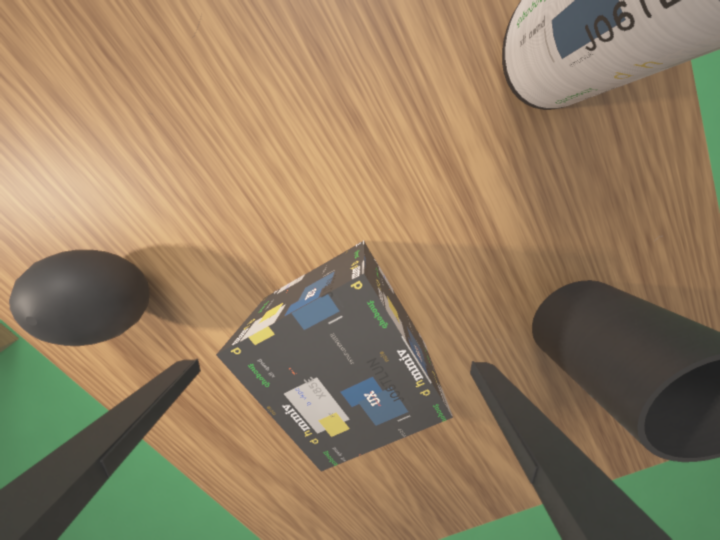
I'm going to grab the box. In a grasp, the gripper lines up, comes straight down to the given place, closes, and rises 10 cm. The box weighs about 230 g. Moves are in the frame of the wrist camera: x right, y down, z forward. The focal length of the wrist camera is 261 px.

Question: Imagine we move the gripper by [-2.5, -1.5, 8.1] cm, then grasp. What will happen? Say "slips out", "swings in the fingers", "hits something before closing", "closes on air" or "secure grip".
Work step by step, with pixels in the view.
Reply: Open fingertips: [237, 297] and [379, 298]
Their height above the table: 5.3 cm
Way in: a finger hits the box at [383, 314].
Answer: hits something before closing
